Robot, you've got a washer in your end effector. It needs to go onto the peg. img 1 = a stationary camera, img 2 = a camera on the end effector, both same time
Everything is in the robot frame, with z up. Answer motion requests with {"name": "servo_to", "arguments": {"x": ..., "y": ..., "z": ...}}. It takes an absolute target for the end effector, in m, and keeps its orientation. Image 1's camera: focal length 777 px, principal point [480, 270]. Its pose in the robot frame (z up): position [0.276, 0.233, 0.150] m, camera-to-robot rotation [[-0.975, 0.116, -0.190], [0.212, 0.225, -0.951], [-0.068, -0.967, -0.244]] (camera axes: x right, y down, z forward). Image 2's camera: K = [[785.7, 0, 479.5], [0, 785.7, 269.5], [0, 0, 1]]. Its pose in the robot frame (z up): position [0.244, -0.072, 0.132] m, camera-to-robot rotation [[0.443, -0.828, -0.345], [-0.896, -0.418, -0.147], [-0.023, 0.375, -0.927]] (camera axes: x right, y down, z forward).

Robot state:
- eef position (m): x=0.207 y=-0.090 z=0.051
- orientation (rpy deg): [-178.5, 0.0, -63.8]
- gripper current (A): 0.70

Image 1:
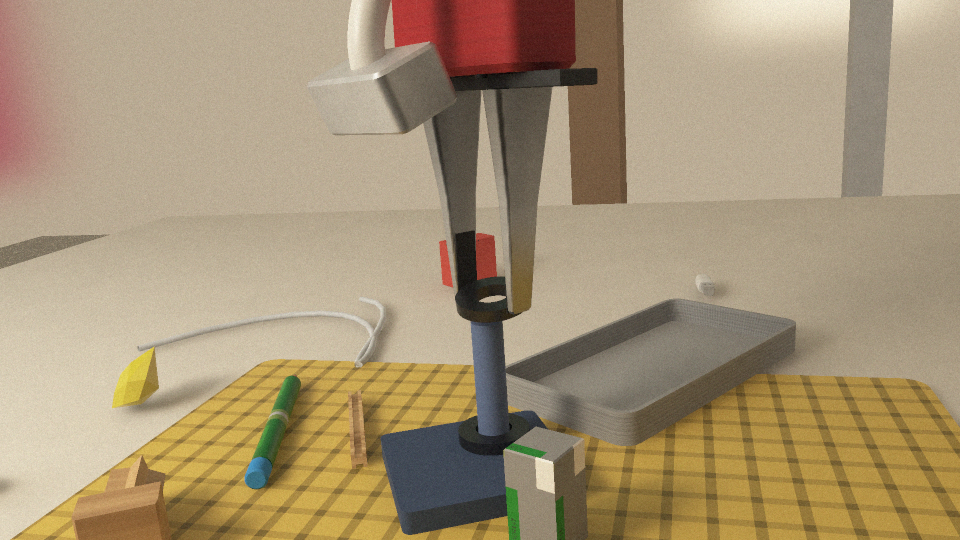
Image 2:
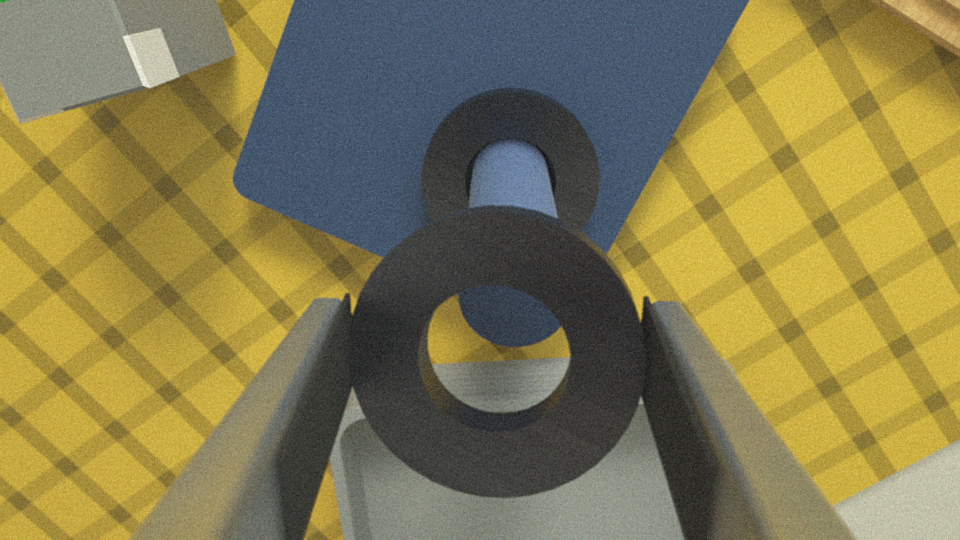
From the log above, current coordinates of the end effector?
x=0.207 y=-0.090 z=0.051
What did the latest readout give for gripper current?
0.70 A
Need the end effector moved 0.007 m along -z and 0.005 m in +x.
{"name": "servo_to", "arguments": {"x": 0.212, "y": -0.090, "z": 0.044}}
